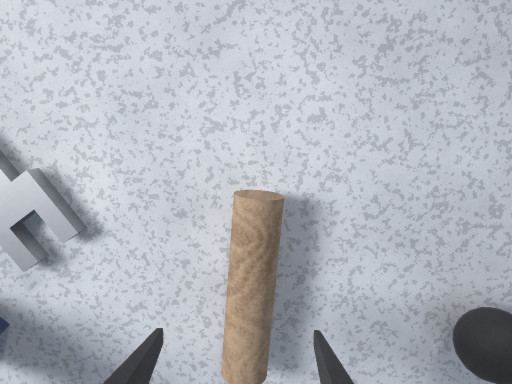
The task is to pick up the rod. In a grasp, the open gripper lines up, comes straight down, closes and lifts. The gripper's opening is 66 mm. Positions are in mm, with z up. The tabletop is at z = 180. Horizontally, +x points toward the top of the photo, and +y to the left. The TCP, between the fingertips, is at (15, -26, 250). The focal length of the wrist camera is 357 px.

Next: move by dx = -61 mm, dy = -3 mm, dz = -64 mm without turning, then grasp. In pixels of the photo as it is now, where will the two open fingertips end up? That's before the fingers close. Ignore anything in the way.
(199, 363) and (301, 365)

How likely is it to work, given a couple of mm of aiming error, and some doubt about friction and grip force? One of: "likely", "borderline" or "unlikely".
likely

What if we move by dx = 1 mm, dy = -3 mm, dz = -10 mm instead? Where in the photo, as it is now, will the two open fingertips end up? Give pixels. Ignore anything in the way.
(175, 319) and (316, 321)
